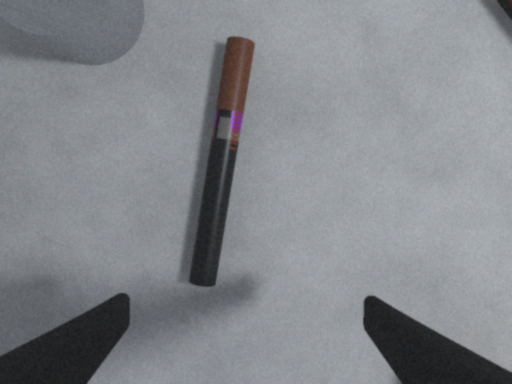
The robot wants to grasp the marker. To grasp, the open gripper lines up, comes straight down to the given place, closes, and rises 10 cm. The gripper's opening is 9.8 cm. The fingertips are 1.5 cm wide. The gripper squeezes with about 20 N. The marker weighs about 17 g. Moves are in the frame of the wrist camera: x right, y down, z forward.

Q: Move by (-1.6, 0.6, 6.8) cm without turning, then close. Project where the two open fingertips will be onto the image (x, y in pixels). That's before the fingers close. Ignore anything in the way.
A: (139, 285) and (306, 287)

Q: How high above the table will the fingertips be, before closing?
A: 0.6 cm

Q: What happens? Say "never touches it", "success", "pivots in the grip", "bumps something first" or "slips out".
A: success
